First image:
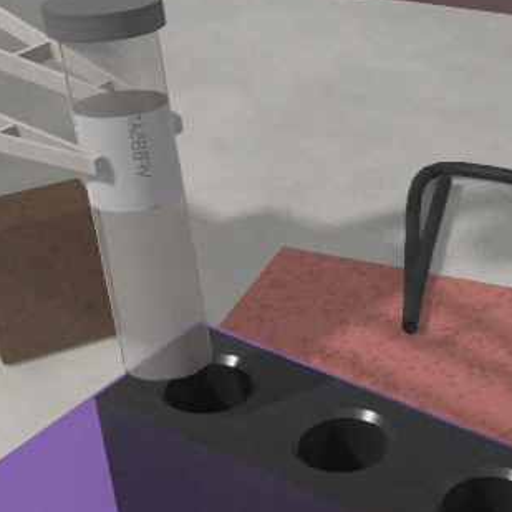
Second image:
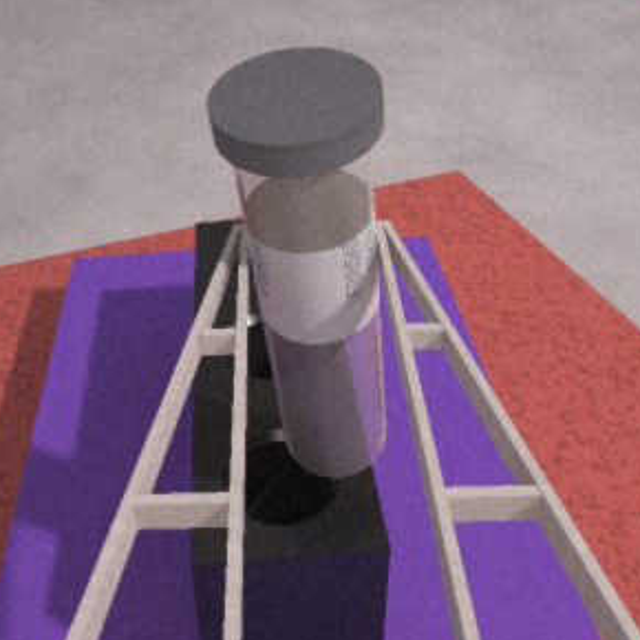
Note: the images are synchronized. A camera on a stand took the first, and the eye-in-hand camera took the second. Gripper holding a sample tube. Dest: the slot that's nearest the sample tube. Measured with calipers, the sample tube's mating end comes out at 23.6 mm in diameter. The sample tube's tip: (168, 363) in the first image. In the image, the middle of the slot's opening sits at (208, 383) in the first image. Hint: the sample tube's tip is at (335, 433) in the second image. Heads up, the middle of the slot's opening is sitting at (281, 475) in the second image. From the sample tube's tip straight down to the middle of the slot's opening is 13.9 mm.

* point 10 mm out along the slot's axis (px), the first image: (204, 353)
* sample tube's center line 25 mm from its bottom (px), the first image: (152, 276)
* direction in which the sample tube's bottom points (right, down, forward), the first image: [0.04, 0.85, 0.53]
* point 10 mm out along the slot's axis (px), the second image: (280, 446)
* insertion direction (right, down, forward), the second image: [0.03, 0.86, 0.50]
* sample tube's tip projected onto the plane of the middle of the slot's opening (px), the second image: (334, 474)
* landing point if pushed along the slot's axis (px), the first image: (175, 404)

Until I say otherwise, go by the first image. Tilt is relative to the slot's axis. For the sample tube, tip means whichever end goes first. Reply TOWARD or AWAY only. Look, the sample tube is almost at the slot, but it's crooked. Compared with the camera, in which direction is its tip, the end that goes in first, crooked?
TOWARD

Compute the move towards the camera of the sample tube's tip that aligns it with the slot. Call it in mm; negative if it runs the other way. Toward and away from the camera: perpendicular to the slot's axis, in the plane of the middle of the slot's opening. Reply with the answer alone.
-8.3

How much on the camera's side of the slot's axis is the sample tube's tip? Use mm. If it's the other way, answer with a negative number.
+8.3

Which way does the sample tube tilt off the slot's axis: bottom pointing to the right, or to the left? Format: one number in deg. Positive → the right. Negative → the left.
+1

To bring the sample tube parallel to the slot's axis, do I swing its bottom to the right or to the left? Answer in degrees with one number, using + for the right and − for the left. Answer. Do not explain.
-1

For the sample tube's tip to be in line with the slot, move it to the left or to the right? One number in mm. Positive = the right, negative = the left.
+9.8

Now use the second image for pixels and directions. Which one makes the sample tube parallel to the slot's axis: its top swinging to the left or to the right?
right
